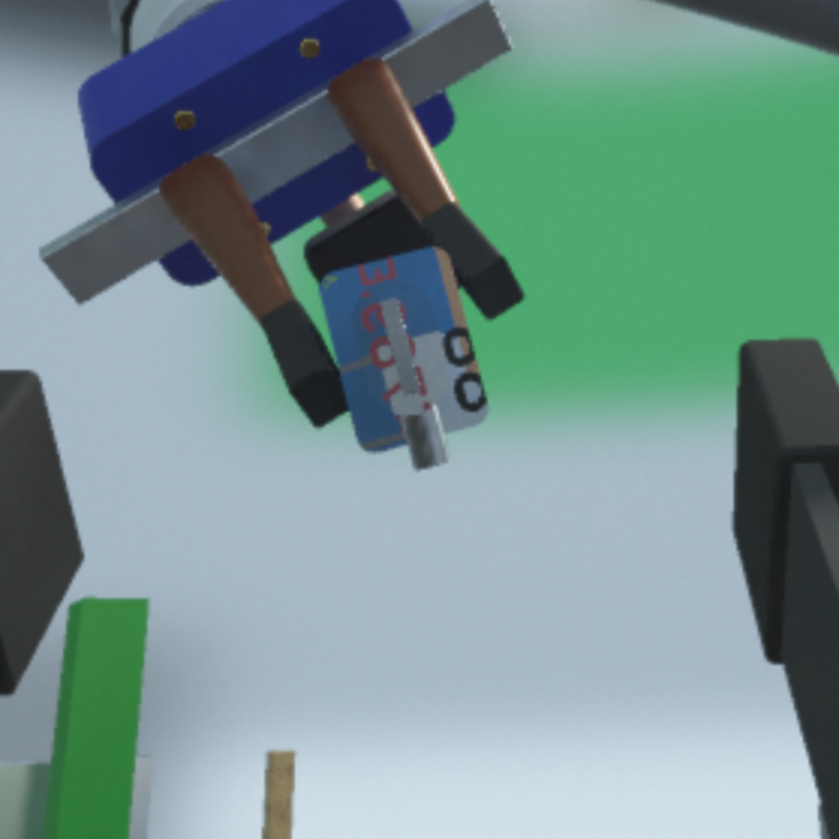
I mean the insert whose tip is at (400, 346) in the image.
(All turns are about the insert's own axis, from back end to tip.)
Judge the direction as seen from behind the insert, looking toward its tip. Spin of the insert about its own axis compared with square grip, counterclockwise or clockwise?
Counterclockwise
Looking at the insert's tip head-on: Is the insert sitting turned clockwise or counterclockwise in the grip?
Clockwise
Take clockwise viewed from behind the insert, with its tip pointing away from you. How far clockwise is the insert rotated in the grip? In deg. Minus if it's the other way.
-17
